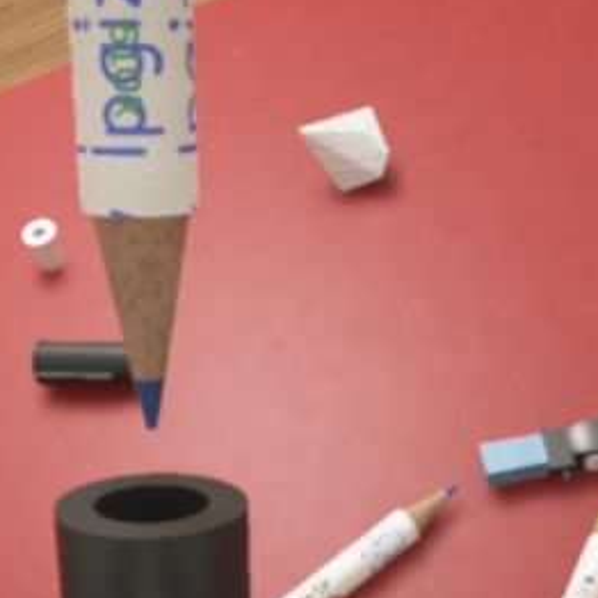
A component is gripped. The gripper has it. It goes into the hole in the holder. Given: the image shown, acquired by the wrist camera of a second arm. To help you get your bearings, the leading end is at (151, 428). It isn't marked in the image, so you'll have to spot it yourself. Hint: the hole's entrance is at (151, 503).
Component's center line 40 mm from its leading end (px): (133, 67)
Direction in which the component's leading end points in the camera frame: [0.00, 0.93, 0.38]
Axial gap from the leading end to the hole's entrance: 9.4 mm
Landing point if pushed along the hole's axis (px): (155, 502)
